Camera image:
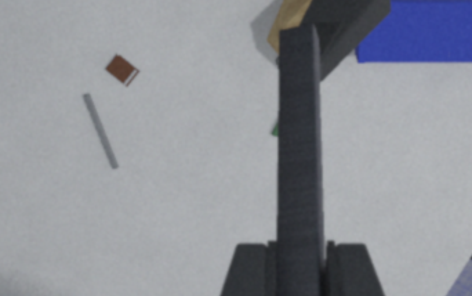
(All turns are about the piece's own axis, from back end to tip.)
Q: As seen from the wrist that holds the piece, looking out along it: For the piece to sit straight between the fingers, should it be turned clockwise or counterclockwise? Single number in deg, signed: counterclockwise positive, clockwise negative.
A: -15.0
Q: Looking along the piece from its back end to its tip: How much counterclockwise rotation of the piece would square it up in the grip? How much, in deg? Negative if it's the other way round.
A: -15.0
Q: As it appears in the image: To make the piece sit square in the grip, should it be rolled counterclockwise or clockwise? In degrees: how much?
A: 15.0° clockwise
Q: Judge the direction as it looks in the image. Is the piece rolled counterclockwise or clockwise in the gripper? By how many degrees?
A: 15.0° counterclockwise
